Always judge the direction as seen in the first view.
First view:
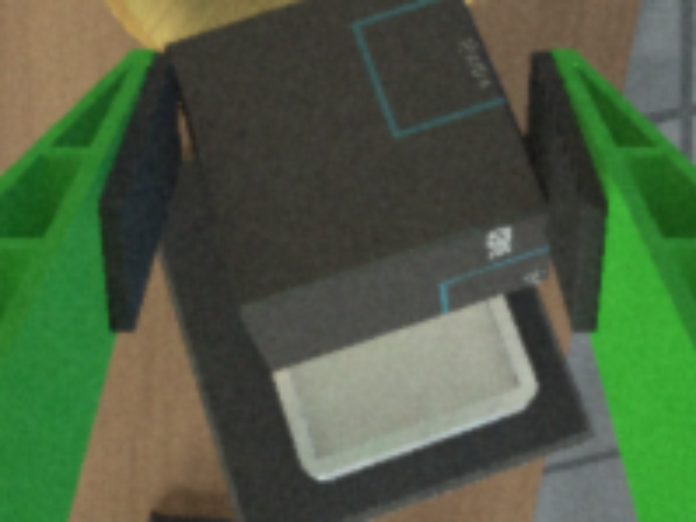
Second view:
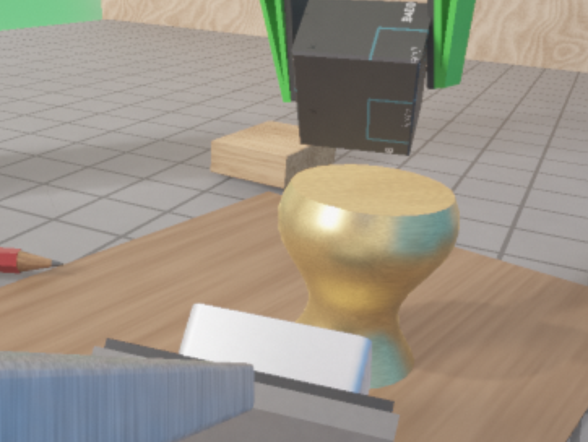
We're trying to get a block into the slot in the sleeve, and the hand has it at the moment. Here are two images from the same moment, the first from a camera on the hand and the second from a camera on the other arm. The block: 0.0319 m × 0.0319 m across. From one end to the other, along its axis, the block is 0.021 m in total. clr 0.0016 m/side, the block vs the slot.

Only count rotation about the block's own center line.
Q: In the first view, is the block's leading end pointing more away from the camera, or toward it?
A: Away
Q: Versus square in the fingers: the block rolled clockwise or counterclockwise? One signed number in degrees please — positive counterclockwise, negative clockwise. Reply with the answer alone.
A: +17.5
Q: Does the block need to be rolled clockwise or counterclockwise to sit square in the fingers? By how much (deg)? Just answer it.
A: Clockwise, 17.5°
